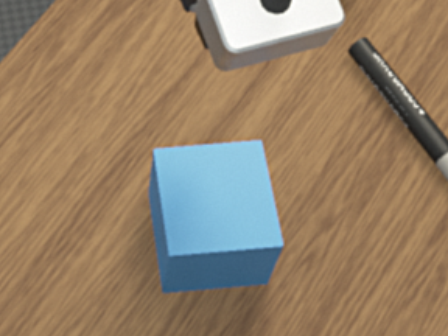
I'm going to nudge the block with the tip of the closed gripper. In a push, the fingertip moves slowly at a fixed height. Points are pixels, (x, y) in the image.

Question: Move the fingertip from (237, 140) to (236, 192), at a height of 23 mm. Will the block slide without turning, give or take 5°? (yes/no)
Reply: no

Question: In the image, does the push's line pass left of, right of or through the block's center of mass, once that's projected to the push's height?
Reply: Right of it
